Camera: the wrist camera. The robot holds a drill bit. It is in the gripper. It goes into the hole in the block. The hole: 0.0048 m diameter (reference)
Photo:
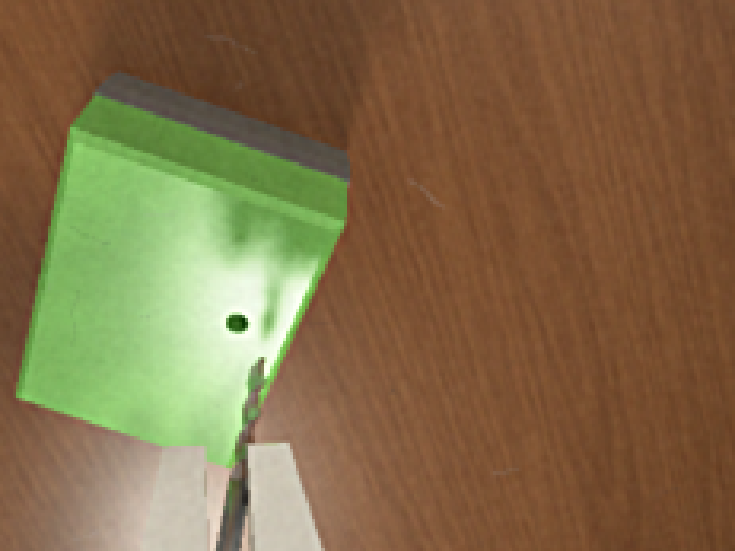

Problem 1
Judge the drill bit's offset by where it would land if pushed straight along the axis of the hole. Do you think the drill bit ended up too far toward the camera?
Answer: No

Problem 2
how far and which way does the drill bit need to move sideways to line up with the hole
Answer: 5.9 mm left
